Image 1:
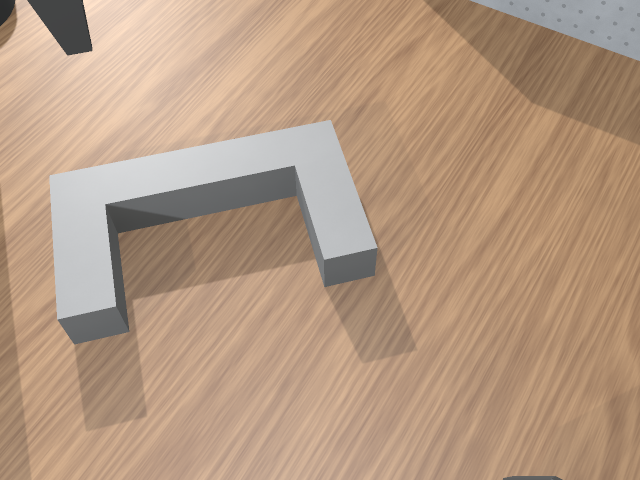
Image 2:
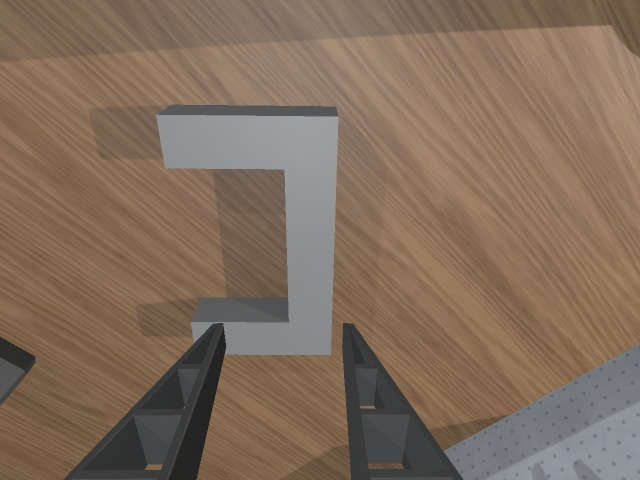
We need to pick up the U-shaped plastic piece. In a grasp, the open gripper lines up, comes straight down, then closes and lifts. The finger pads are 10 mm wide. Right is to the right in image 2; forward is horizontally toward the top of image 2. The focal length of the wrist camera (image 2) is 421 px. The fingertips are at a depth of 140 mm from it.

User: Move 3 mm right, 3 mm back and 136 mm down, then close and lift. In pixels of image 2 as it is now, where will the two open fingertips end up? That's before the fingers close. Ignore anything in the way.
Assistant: (271, 192) and (334, 192)

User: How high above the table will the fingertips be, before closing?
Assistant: 8 mm

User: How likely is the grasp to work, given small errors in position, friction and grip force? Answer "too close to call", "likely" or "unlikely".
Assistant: too close to call

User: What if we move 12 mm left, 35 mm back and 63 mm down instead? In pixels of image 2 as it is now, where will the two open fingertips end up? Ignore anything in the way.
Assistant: (232, 305) and (310, 305)

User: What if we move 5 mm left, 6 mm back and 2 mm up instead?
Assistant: (210, 353) and (327, 353)

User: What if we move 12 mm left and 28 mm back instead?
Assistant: (199, 396) and (307, 396)

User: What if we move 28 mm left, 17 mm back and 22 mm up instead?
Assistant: (123, 428) and (252, 427)

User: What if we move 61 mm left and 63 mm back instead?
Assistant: (89, 459) and (187, 458)

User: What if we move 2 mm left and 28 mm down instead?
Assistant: (232, 286) and (332, 287)

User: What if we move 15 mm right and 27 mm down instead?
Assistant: (275, 289) and (376, 289)

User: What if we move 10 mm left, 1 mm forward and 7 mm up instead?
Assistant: (189, 347) and (313, 346)
